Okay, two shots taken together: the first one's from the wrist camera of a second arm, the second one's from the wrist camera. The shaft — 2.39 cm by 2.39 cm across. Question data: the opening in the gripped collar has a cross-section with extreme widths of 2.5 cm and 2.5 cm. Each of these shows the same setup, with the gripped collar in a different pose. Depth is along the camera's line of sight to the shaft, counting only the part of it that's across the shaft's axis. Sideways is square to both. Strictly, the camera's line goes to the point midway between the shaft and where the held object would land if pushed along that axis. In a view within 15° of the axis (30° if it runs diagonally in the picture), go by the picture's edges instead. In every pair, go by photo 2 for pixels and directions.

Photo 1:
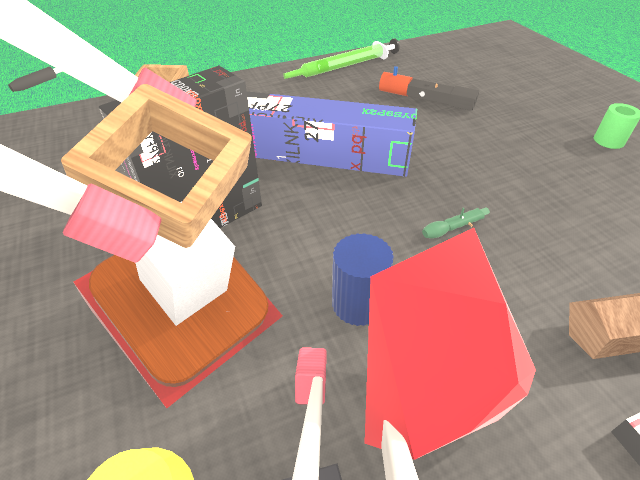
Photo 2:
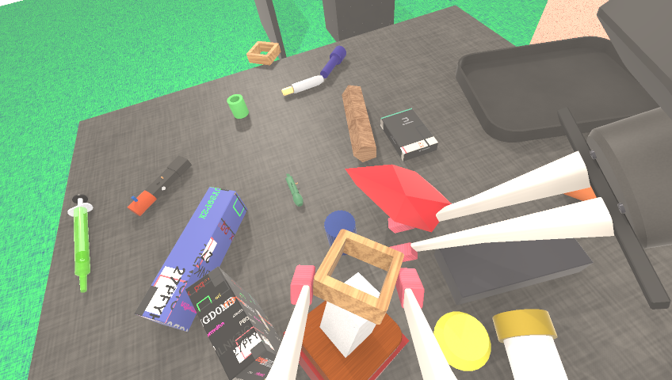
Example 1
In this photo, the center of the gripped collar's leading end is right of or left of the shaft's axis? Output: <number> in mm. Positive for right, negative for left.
-4.2
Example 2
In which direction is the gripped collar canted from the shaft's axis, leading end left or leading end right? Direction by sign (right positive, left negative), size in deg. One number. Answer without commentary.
2
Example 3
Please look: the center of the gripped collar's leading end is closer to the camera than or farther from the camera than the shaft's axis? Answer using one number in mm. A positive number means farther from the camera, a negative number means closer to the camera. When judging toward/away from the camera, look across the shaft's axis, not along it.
-7.0

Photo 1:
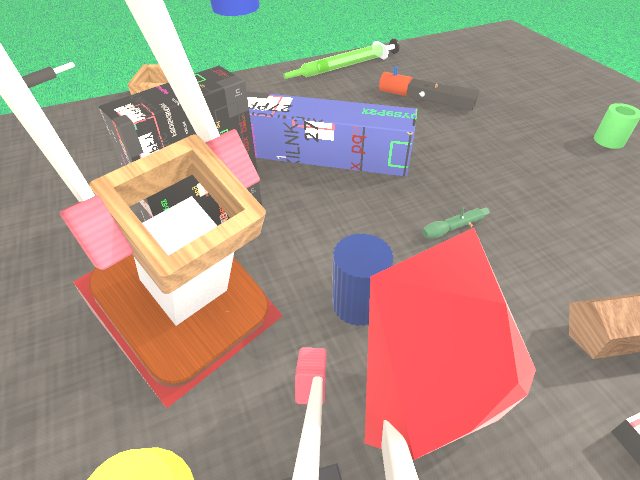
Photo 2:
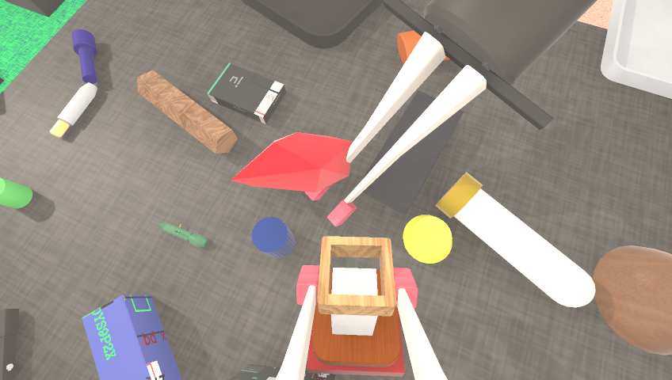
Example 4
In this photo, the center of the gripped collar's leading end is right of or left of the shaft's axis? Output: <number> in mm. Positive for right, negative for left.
0.0
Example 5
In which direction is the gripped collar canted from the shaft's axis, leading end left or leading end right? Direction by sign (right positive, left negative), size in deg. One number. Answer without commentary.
0
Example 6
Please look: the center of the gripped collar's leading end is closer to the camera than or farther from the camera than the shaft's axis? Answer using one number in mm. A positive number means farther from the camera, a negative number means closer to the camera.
0.0

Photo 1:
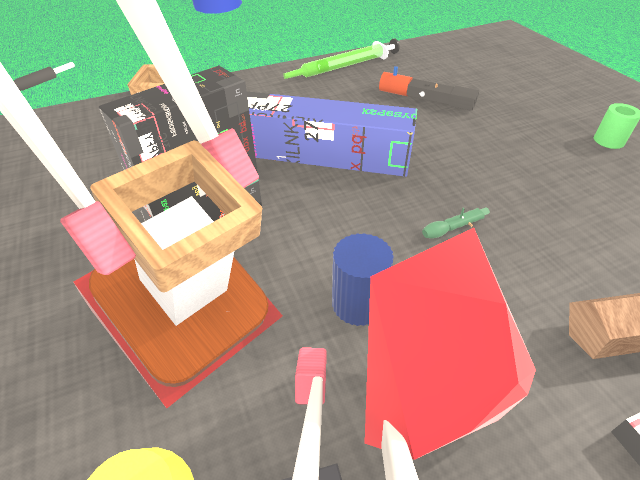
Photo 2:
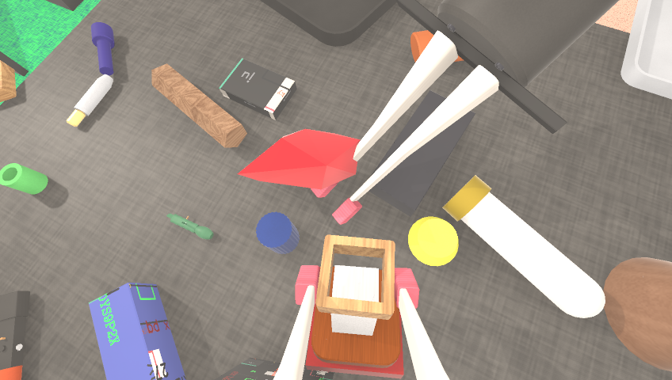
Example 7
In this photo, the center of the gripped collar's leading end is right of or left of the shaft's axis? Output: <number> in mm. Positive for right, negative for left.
0.0
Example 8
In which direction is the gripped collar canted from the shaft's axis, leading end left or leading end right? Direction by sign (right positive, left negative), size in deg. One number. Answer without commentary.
0
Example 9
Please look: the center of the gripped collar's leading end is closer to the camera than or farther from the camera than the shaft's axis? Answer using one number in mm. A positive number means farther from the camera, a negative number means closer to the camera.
0.1

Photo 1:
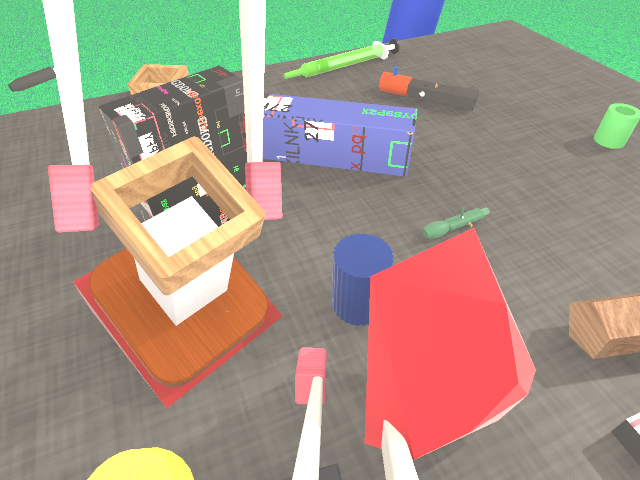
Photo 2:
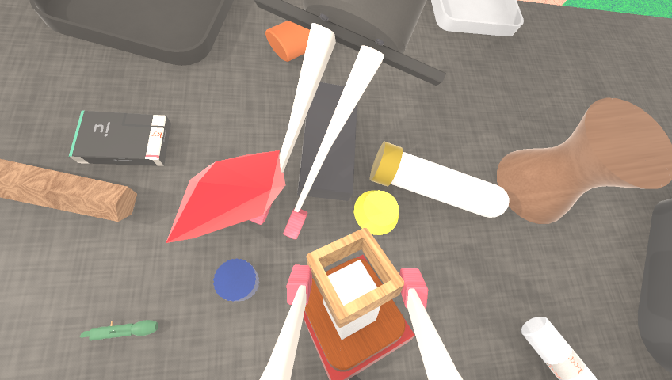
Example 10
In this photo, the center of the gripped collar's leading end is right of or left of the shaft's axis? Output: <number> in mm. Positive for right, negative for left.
0.0
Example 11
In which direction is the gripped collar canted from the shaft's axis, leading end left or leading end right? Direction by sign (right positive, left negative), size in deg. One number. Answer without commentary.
0
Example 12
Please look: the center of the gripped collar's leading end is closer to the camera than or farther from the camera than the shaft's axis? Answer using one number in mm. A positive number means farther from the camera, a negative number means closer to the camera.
0.0

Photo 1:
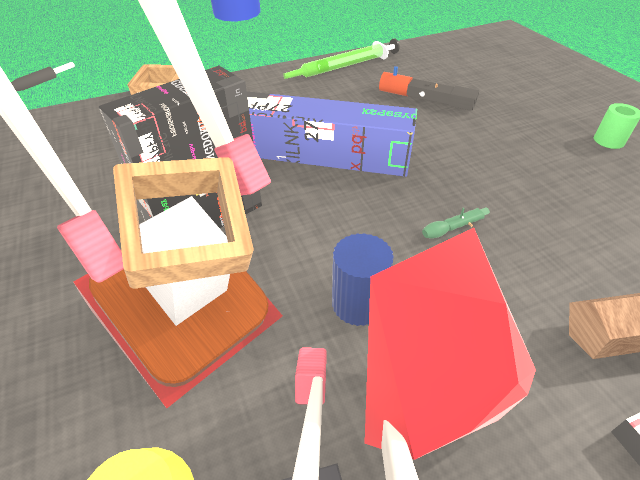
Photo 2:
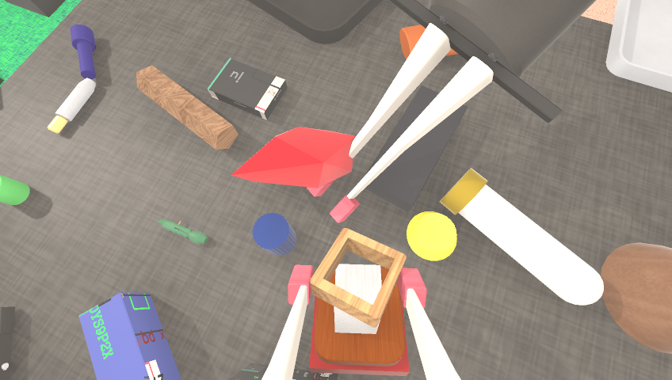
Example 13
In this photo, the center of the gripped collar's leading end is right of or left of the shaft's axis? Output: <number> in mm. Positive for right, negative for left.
-0.4
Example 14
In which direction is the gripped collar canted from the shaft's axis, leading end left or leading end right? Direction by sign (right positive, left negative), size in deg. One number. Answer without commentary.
0
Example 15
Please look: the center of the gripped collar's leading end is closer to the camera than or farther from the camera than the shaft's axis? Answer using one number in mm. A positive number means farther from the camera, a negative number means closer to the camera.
0.2
